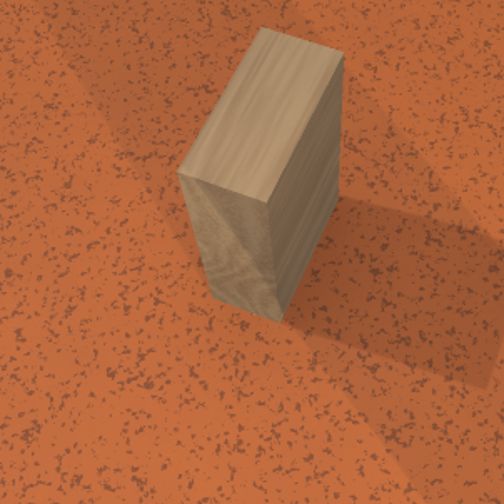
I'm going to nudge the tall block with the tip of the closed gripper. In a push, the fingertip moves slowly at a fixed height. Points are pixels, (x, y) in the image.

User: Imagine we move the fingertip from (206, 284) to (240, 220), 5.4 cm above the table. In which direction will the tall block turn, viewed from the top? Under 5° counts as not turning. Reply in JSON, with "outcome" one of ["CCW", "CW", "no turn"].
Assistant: {"outcome": "no turn"}
